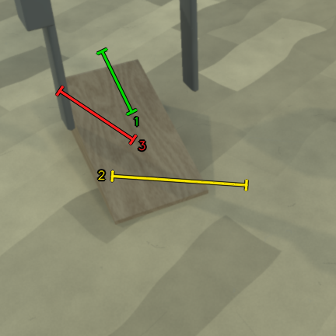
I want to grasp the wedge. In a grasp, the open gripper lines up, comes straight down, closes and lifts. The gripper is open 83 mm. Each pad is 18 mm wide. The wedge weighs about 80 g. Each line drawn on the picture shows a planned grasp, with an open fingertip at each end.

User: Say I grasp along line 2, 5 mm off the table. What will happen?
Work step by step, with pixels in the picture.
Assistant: Open fingertips: (112, 176) and (246, 185)
Way in: a finger hits the wedge at (108, 156).
Answer: A finger hits the wedge on the way in.
